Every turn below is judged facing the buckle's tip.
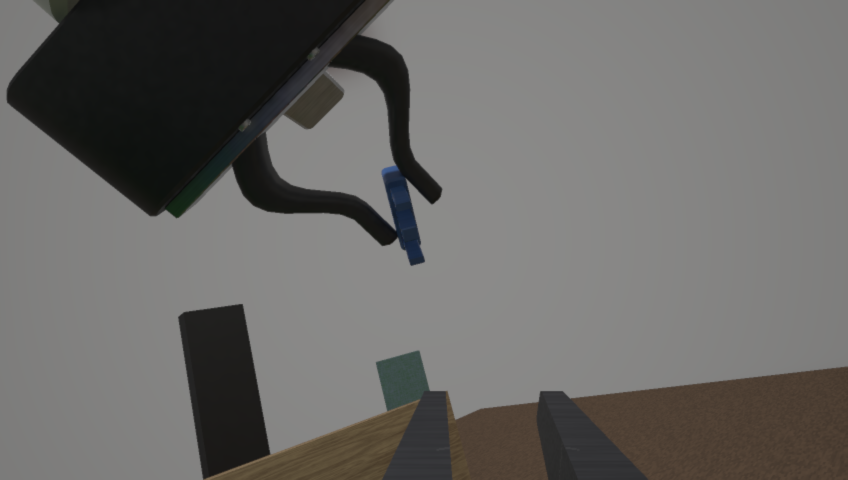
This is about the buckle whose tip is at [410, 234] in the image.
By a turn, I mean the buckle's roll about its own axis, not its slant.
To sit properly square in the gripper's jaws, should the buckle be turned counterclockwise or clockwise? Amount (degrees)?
30.3° counterclockwise
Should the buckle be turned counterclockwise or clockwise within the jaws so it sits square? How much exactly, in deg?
30.3° counterclockwise
